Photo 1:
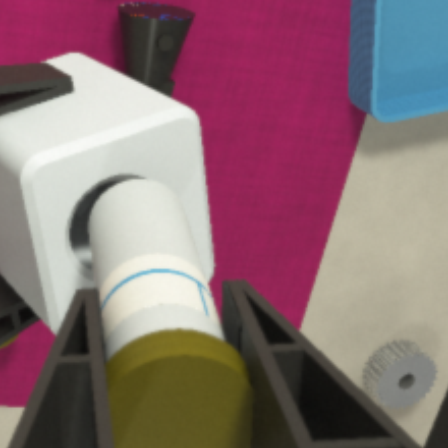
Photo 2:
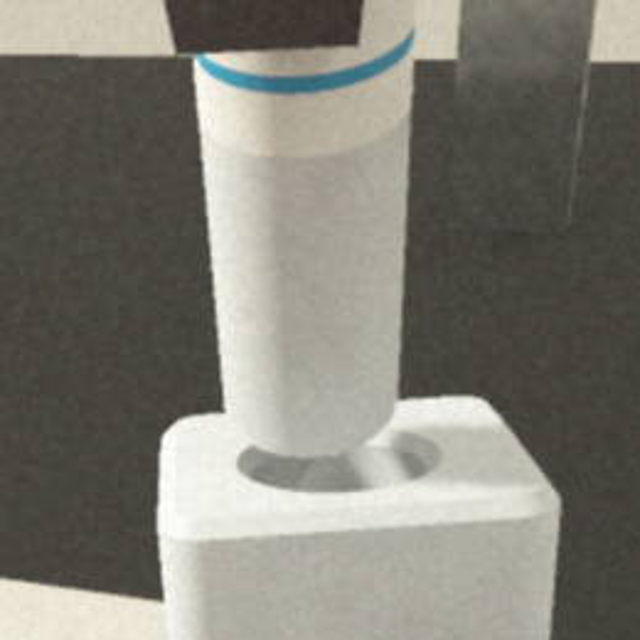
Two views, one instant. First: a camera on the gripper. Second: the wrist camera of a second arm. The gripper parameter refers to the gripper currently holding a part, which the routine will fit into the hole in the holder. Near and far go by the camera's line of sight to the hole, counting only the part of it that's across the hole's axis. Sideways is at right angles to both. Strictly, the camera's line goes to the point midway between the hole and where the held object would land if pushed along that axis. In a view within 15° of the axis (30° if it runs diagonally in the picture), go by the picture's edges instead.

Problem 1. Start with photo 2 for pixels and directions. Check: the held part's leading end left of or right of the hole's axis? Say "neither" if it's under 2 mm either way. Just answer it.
left
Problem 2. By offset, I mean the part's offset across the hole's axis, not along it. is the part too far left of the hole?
yes
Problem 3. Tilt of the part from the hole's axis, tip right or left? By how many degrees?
0 degrees
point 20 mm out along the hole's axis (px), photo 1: (162, 265)
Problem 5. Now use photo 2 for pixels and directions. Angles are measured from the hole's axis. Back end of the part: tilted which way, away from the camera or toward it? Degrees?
Toward the camera, 22°
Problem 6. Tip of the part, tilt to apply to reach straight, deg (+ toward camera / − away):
22°
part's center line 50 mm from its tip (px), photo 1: (162, 348)
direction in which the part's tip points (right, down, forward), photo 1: [0.01, -0.52, 0.85]
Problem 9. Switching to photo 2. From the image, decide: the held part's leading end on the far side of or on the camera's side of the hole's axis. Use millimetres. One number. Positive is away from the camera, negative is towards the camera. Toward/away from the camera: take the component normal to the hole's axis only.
1.9
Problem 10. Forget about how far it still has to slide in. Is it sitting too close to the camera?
No
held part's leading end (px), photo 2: (311, 407)
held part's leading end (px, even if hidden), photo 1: (137, 223)
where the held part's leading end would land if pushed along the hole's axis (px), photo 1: (125, 214)
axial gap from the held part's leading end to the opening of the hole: 5.4 mm
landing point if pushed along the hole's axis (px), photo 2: (312, 453)
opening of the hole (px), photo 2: (338, 457)
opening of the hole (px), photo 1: (117, 230)
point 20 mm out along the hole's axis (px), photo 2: (335, 279)
